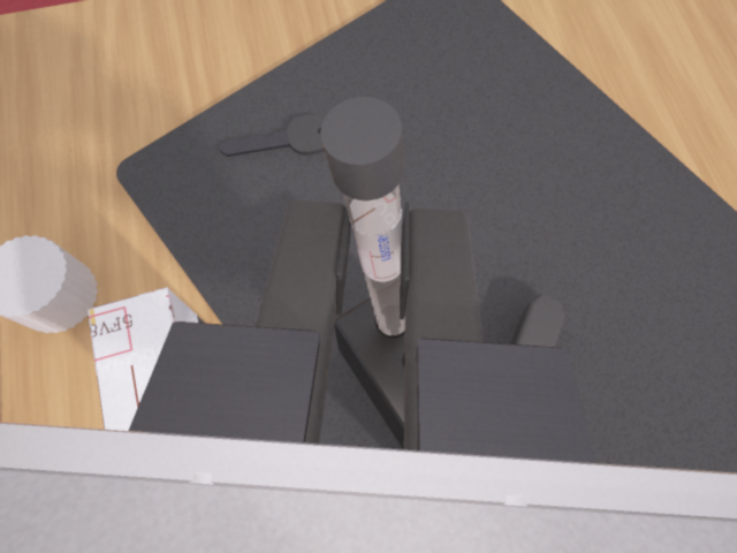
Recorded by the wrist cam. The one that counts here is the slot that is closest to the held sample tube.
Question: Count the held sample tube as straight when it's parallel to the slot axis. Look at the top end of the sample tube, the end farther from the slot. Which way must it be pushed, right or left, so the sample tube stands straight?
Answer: Right

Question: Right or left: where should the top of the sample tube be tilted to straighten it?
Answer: right

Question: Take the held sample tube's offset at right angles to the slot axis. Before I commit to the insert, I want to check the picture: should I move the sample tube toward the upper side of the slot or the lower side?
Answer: Move it toward the upper side in the picture.

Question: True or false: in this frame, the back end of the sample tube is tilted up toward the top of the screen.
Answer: True

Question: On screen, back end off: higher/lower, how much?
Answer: Higher, 2°

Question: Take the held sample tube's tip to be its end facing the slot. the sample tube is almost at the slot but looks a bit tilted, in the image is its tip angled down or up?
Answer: its tip is angled down.
